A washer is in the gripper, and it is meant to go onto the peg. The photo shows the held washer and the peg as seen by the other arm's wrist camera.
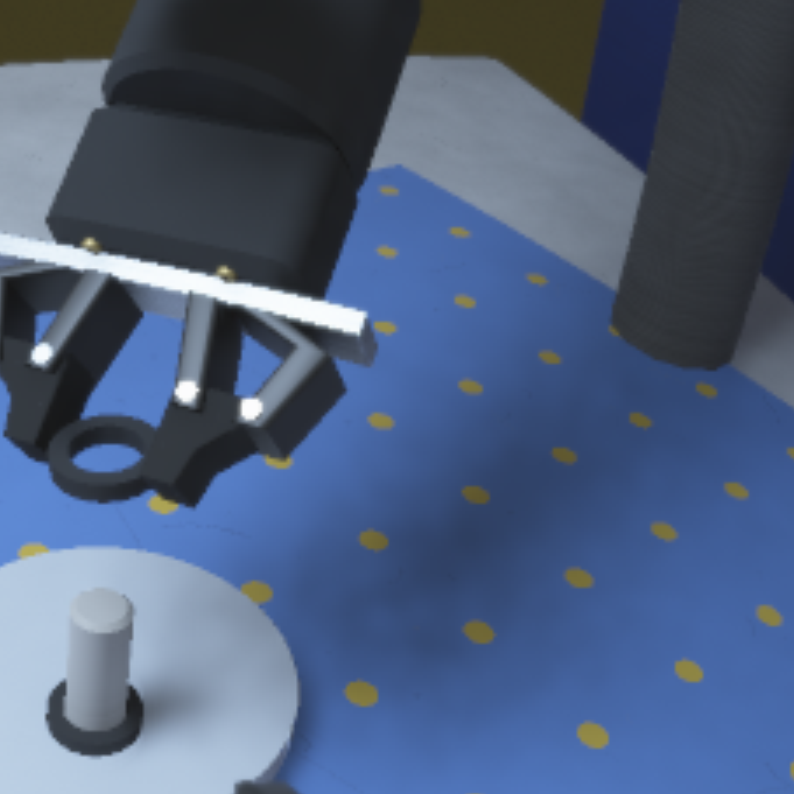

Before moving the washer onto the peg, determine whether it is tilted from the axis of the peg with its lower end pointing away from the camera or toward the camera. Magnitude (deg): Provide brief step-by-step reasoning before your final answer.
Lower end at x=107, y=467
10 mm back along its center line: x=104, y=431
If it were straight, that would be at x=109, y=431
The difference has a component of 0.4 px toward the camera
At about 2.59 px/mm, that's 0.4 / 2.59 = 0.2 mm
Its back end leans asin(0.2 / 10) = 1° that way, so its lower end points away from the camera
Final answer: away, 1 degree
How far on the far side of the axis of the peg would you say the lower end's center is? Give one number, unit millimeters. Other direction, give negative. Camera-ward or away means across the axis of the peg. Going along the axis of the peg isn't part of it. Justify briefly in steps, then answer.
Lower end at x=107, y=467, peg at x=102, y=605
Gap along the axis ≈ 44.8 mm
Pushed straight on, it lands at x=99, y=611
Its miss has a component of 6.2 px toward the camera
Scale that way ≈ 2.73 px/mm
Offset = 6.2 / 2.73 = 2.3 mm
Final answer: -2.3
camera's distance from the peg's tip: 33.0 cm
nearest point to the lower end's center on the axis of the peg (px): x=111, y=461
